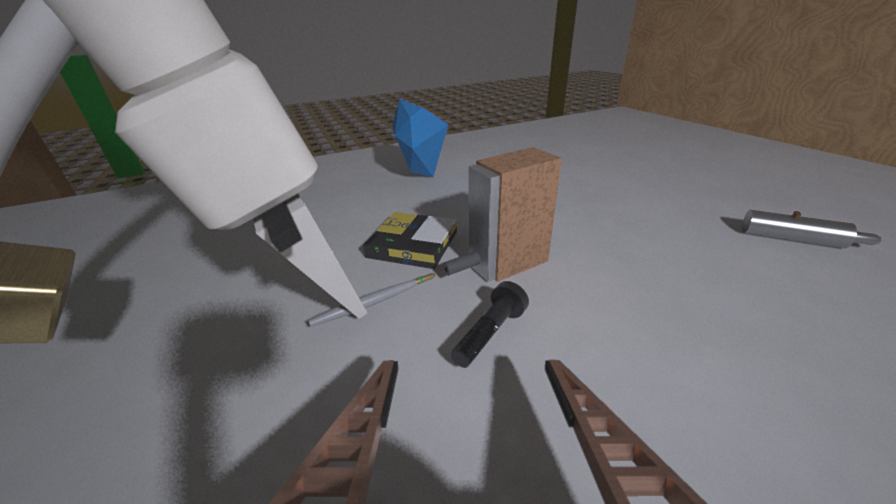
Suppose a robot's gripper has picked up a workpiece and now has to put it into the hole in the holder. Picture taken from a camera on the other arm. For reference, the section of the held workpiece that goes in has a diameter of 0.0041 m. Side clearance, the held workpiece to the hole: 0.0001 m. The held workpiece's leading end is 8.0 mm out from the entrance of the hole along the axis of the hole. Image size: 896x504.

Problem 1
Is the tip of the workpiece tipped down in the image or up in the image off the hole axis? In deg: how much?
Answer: 1.0° up
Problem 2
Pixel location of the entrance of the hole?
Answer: (445, 269)
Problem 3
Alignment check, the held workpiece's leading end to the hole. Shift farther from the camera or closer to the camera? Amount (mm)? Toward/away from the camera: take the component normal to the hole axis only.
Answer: 3.3 mm closer
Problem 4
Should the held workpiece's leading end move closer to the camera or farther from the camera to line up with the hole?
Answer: Closer
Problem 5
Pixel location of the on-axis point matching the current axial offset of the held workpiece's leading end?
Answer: (435, 273)
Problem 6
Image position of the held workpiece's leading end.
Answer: (434, 274)
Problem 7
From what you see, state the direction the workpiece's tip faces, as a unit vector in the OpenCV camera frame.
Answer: [0.85, -0.30, 0.43]
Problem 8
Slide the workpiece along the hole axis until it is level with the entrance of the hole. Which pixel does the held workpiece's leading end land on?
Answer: (444, 271)
